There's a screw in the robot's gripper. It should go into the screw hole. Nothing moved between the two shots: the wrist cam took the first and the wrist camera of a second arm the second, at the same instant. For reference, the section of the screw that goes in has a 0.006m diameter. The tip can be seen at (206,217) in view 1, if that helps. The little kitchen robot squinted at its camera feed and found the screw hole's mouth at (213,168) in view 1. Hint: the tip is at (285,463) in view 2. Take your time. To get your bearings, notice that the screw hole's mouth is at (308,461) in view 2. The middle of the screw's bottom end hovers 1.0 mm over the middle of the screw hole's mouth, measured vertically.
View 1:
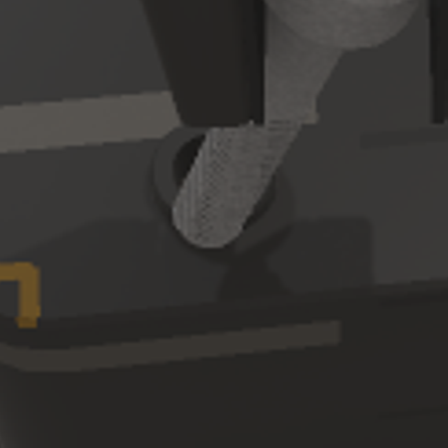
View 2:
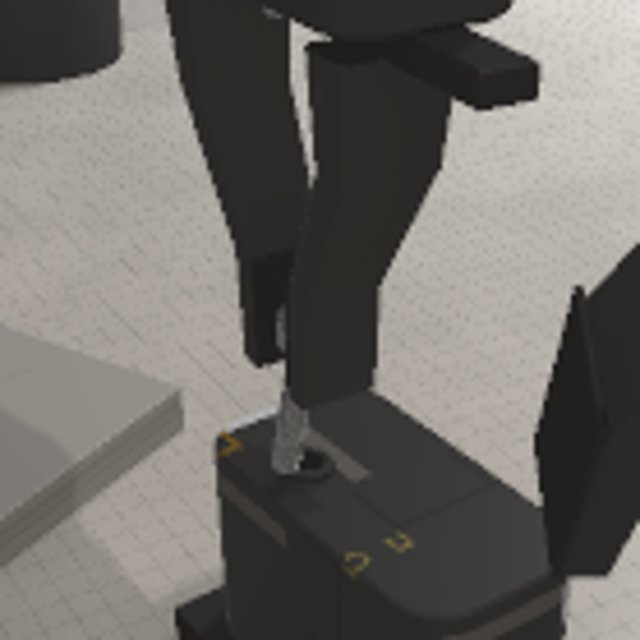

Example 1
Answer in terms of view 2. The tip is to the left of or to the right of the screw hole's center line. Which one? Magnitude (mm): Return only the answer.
5 mm left
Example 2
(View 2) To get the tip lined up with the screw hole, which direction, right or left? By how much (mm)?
5 mm right
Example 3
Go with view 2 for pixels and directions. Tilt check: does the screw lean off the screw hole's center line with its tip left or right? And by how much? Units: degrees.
8 degrees left
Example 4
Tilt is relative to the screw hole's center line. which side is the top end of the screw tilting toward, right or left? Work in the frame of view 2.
right
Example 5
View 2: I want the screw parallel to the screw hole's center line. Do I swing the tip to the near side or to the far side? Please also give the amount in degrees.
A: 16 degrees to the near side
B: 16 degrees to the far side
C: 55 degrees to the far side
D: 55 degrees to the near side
A
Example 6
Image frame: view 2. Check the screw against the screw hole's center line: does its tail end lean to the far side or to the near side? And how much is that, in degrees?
16 degrees to the near side
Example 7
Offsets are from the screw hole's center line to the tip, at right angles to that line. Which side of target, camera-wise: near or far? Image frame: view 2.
Near.
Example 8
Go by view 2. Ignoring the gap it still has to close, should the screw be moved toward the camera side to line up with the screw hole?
No
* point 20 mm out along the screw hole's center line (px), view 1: (195,36)
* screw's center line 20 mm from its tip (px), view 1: (271,97)
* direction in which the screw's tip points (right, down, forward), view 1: [-0.34, 0.44, 0.83]
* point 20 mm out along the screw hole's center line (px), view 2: (306,377)
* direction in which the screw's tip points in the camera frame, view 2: [-0.13, 0.53, 0.84]
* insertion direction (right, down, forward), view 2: [0.01, 0.74, 0.67]
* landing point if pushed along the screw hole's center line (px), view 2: (285,467)
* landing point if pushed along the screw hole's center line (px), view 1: (207,222)
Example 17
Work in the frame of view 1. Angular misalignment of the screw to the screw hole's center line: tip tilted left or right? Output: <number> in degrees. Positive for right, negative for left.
-17
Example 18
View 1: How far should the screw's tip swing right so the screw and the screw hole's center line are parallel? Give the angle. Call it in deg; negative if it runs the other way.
17
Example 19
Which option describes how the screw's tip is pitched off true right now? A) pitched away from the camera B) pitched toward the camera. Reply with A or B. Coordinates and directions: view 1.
A
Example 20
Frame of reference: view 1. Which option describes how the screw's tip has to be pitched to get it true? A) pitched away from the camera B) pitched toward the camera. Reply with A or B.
B
